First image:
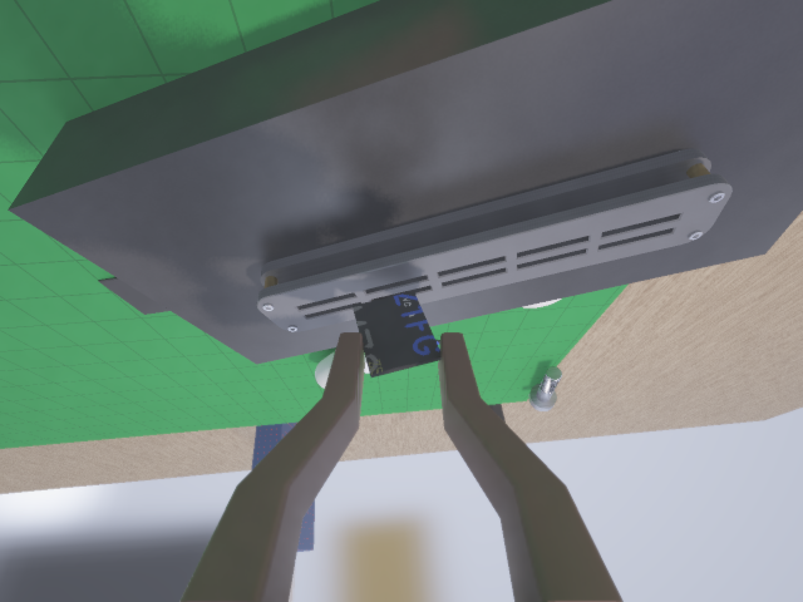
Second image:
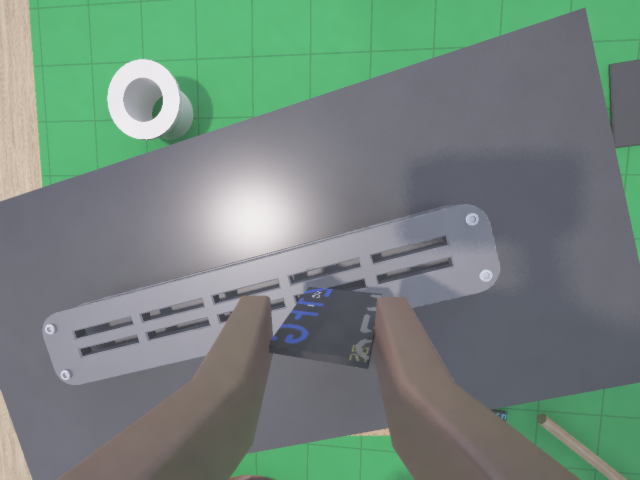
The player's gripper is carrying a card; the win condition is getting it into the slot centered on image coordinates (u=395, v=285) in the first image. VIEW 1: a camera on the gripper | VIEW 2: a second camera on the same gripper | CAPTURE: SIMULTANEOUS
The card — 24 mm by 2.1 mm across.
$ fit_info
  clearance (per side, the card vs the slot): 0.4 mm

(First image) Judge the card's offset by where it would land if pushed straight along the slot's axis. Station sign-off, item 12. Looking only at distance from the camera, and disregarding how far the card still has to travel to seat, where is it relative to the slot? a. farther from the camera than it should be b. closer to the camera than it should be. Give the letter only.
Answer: a
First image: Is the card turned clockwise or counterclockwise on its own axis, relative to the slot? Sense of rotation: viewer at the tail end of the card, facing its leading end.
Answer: Clockwise
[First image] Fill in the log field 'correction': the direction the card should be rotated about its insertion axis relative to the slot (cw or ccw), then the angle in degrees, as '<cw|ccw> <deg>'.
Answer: ccw 15.6
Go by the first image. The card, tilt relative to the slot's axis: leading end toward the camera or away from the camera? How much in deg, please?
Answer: Away, 12.3°
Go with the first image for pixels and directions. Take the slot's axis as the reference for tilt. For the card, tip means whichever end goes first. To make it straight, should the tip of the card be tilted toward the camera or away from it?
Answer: The tip should be tilted 12.3° toward the camera.
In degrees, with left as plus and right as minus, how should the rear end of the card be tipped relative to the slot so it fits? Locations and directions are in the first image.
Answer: +10.6°
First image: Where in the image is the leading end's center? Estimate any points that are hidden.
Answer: (383, 300)
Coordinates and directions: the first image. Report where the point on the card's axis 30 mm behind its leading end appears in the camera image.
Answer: (405, 362)
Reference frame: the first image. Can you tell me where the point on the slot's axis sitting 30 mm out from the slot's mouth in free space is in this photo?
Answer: (403, 357)
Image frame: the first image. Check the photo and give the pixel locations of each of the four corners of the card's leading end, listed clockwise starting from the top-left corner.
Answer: (352, 305), (414, 291), (414, 295), (352, 309)
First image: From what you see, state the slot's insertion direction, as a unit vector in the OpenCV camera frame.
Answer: [-0.09, -0.84, 0.54]
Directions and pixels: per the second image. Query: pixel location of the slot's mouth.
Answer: (330, 292)
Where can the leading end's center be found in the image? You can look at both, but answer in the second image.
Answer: (344, 292)
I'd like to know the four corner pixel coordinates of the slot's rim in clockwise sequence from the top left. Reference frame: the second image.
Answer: (294, 296), (364, 279), (366, 287), (296, 304)
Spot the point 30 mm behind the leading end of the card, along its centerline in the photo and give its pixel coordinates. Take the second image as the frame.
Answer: (317, 351)
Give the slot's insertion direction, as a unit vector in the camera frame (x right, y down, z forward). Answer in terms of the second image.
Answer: [0.11, -0.09, 0.99]
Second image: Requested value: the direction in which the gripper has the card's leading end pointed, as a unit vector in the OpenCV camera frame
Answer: [0.28, -0.30, 0.91]
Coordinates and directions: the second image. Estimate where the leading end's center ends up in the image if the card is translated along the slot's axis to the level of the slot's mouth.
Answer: (344, 288)
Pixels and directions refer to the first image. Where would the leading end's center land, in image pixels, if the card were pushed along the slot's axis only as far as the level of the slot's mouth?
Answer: (382, 288)
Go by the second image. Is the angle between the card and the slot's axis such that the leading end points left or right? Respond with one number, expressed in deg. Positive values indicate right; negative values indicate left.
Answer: 10.4
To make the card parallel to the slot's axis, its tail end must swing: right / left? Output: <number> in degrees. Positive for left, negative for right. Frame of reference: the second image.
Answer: -10.4
